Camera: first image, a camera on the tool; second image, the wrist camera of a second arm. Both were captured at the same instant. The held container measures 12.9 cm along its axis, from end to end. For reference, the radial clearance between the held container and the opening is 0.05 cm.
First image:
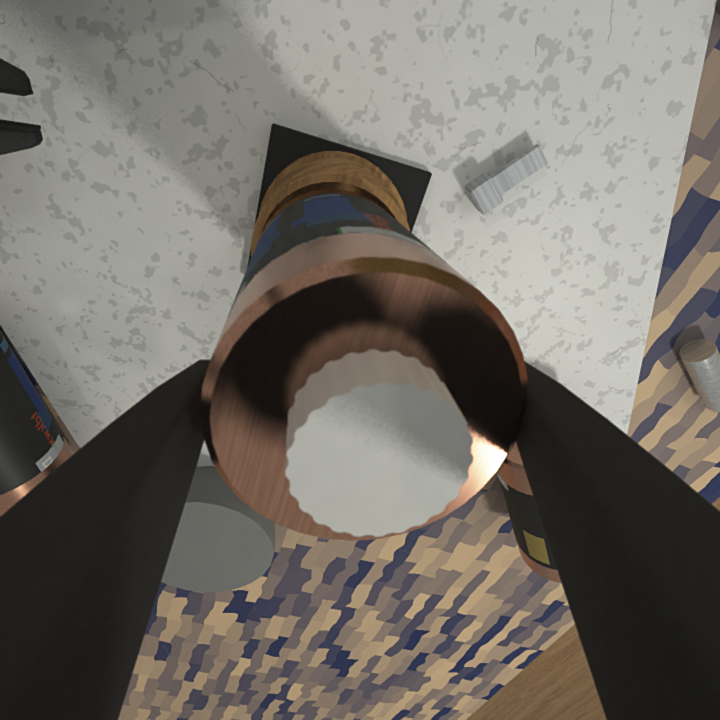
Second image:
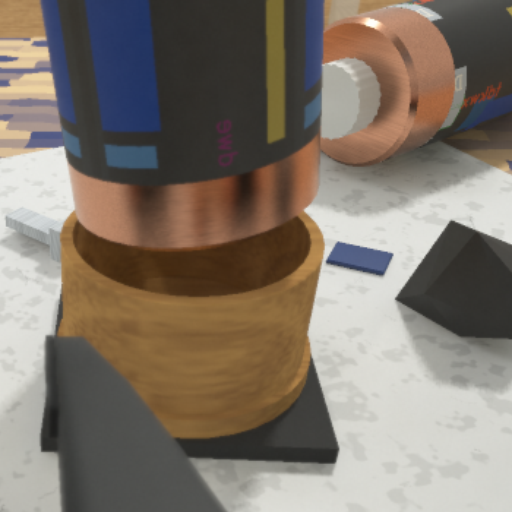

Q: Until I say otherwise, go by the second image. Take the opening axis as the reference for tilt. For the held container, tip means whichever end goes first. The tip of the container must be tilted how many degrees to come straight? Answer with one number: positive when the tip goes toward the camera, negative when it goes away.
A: -1.7°
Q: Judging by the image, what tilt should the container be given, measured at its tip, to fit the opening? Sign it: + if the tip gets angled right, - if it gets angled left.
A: -7.8°
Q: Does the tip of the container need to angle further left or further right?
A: Further left
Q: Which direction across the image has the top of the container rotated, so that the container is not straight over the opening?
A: Left
